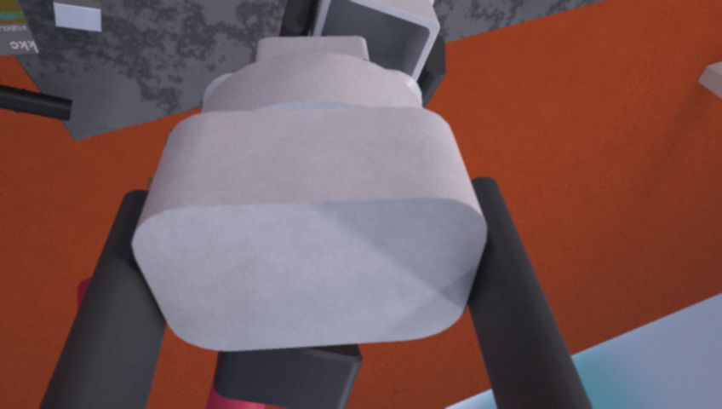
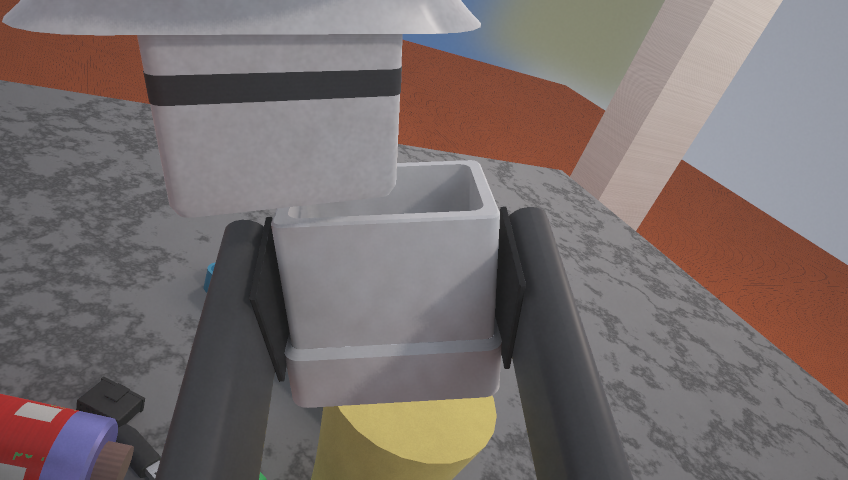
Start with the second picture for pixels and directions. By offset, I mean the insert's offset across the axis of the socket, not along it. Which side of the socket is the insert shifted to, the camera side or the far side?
The camera side, 7.7 mm.
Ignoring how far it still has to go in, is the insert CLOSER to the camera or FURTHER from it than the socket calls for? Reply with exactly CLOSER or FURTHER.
CLOSER
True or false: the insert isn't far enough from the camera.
True
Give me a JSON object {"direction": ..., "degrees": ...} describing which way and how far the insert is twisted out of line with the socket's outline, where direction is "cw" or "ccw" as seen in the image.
{"direction": "ccw", "degrees": 18}
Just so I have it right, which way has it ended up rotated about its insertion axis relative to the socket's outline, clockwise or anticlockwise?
Anticlockwise
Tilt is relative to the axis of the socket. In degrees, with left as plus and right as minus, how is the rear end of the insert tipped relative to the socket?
-5°
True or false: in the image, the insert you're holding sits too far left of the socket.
True
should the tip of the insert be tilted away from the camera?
no
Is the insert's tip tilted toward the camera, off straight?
No.
